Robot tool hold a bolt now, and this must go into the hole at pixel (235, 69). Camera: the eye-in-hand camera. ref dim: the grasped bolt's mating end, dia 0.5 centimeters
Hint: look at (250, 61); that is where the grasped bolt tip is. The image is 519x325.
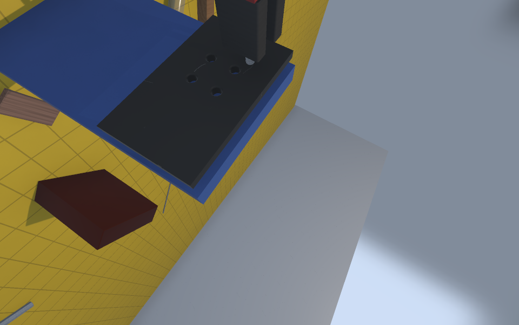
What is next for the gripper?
Move the bolt 8.7 mm left and 4.7 mm to the near side. Then slide it straight in.
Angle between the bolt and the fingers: 0°
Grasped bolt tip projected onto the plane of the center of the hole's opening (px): (250, 61)
